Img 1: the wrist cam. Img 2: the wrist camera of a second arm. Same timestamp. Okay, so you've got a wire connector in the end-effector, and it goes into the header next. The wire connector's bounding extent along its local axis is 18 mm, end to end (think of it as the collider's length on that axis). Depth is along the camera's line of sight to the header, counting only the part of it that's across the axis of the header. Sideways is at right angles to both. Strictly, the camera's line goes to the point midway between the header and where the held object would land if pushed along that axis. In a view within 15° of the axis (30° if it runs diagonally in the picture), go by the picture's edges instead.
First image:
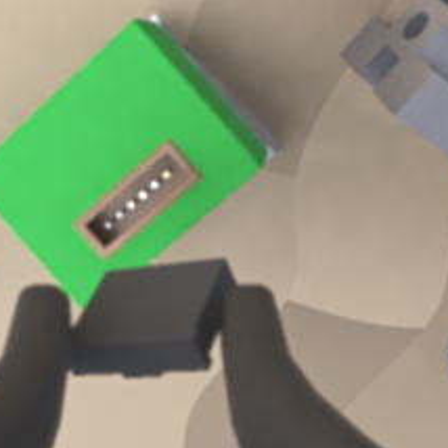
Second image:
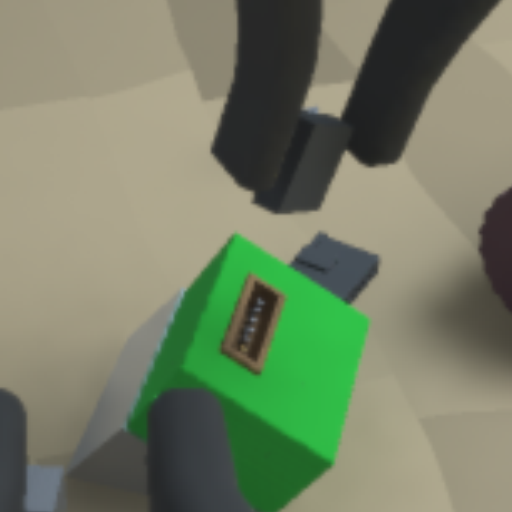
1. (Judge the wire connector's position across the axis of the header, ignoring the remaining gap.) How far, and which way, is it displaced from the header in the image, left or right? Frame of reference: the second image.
10 mm left

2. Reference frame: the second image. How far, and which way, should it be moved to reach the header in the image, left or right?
10 mm right

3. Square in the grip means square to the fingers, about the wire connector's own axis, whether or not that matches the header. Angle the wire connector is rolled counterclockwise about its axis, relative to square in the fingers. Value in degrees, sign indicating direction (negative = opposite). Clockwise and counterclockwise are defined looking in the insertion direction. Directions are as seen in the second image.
25

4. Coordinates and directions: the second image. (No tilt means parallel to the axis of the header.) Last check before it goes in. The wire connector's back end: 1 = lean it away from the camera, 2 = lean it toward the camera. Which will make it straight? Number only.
2

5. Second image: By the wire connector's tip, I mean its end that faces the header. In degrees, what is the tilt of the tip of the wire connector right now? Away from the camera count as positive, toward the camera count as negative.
-24°

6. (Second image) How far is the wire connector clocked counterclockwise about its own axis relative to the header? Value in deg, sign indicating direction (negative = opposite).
-25

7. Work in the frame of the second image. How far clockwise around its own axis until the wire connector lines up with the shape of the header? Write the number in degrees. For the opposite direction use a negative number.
-25

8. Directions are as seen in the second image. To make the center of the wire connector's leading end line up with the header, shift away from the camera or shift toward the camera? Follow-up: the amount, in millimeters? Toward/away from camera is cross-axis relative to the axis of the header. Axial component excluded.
Away, 8 mm

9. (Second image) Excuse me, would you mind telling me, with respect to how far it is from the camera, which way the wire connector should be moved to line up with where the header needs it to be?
Farther from the camera

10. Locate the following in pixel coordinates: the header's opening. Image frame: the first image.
[135, 201]

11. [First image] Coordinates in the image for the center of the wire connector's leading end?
[170, 276]

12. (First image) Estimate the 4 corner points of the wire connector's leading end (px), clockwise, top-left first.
[106, 268], [226, 255], [239, 284], [120, 294]

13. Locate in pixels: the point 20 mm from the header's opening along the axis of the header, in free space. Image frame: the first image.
[112, 222]

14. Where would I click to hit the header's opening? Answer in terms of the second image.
[256, 320]

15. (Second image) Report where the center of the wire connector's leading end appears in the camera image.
[285, 207]

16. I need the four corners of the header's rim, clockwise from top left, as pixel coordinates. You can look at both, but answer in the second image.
[255, 280], [279, 295], [256, 362], [231, 346]

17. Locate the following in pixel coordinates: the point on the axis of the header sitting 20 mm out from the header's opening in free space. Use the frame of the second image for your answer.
[310, 262]

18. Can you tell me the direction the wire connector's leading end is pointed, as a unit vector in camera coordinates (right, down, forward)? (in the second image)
[-0.34, 0.89, 0.30]

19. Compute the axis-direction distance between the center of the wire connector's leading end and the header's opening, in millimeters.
32 mm

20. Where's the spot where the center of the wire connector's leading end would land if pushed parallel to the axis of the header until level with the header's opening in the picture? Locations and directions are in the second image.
[201, 304]

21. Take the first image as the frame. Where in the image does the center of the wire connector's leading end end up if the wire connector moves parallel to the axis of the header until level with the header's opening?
[196, 233]

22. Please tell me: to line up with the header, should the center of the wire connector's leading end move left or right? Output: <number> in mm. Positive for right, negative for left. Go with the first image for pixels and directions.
-12

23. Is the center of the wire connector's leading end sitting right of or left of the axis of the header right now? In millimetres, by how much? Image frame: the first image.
Right, 12 mm
